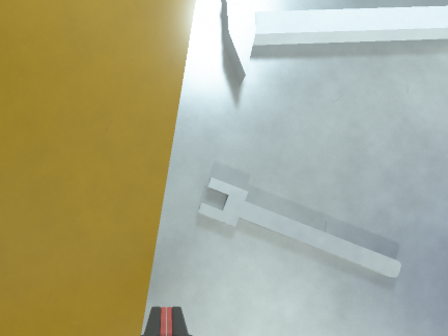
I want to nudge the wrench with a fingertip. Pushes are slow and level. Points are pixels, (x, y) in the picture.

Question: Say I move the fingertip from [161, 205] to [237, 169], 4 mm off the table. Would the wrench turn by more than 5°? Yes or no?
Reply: Yes
